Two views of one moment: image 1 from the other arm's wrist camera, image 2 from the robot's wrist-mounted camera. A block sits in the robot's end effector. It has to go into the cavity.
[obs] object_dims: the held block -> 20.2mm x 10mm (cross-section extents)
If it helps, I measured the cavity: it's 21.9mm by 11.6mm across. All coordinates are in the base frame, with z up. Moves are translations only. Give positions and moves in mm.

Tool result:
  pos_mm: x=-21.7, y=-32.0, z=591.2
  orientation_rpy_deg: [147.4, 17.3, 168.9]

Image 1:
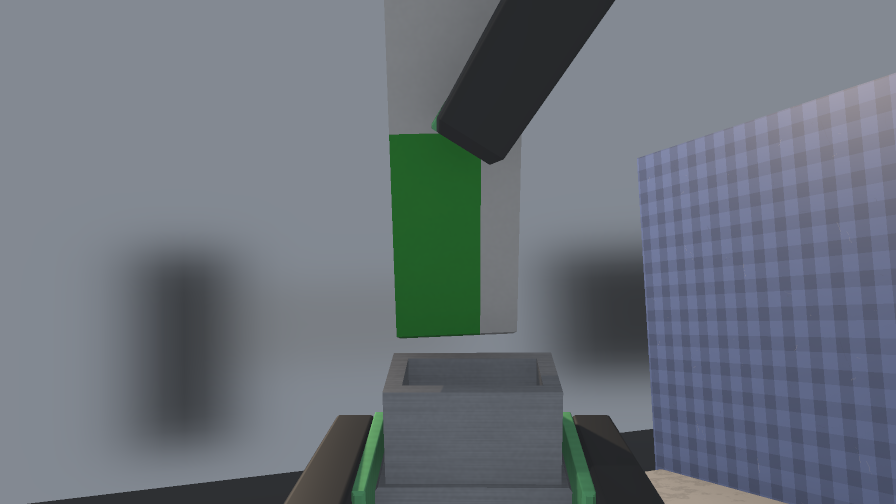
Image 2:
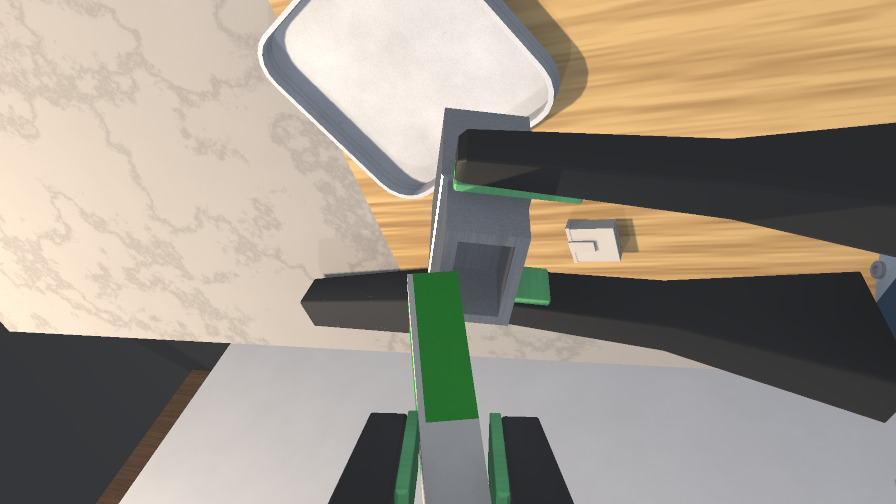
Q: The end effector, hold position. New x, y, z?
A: x=-21.7, y=-32.0, z=591.2

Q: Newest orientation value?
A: [147.4, 17.3, 168.9]
